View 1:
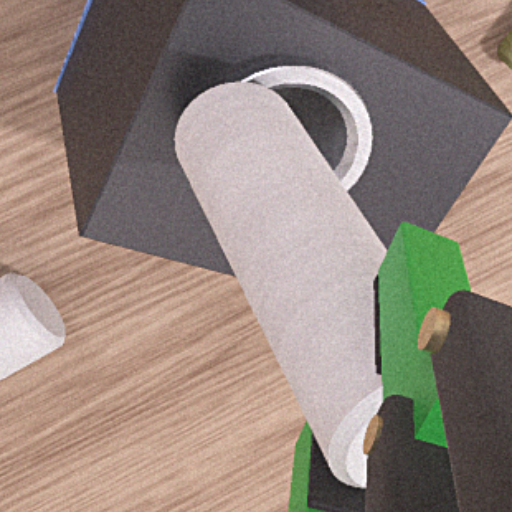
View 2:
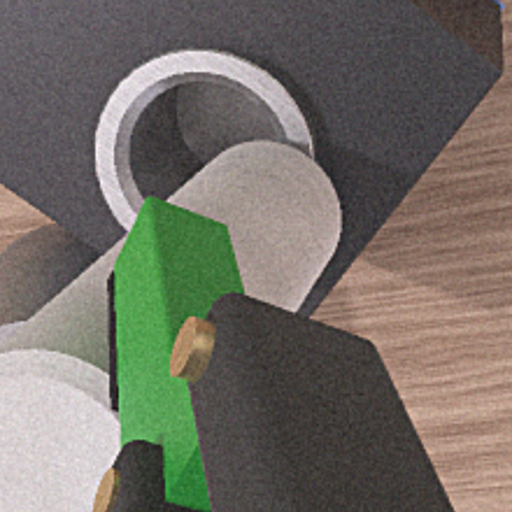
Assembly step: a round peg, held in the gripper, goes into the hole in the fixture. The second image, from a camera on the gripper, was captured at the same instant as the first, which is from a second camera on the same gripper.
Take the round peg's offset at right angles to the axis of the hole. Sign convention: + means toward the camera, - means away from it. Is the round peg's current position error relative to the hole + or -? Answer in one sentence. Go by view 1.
The error is +.
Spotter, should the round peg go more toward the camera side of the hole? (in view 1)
No
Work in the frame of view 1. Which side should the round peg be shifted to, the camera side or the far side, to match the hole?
The far side, 9 mm.
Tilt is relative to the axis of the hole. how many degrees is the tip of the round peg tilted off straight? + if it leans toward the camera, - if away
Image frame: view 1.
+2°
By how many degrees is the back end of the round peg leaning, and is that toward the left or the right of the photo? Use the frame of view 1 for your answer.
5°, toward the right.
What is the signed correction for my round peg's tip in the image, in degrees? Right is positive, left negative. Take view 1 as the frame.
5°
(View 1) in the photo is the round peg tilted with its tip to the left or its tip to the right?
left
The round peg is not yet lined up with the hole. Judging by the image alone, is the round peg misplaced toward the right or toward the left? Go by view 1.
Toward the left
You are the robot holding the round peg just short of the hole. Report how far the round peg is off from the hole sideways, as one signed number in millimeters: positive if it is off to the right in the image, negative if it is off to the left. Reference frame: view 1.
-10 mm
